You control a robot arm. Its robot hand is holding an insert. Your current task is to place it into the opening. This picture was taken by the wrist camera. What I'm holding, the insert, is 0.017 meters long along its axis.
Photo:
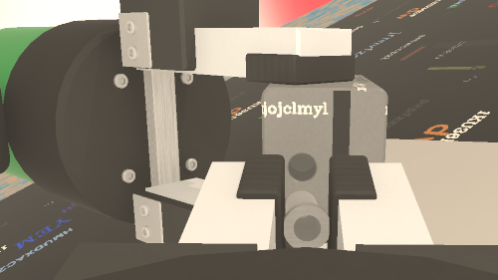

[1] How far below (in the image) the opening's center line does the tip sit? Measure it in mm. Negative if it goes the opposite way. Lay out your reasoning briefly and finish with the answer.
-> Tip at (301, 206), opening at (302, 167)
Gap along the axis ≈ 21.8 mm
Pushed straight in, it lands at (302, 183)
Its miss has a component of 15.6 px down in the image
Scale that way ≈ 3.74 px/mm
Offset = 15.6 / 3.74 = 4.2 mm
Answer: 4.2

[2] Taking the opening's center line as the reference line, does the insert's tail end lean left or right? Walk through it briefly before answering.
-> Tip at (301, 206)
10 mm back along its center line: (304, 218)
If it were straight, that would be at (300, 219)
The difference has a component of 3.9 px right
At about 4.75 px/mm, that's 3.9 / 4.75 = 0.8 mm
Its tail end leans asin(0.8 / 10) = 5° that way, so its tip points left
Answer: right

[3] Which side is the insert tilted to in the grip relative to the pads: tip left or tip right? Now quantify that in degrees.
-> 5° left

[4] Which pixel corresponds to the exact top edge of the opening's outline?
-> (302, 153)

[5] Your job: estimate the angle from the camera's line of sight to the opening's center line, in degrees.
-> 12

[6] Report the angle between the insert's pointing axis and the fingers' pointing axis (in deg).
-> 11

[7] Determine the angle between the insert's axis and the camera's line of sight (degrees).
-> 16

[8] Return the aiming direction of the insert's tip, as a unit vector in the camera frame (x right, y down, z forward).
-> [-0.09, -0.27, 0.96]

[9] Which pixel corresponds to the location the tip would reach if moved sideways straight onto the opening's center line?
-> (301, 188)

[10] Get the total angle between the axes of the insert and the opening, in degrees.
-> 5
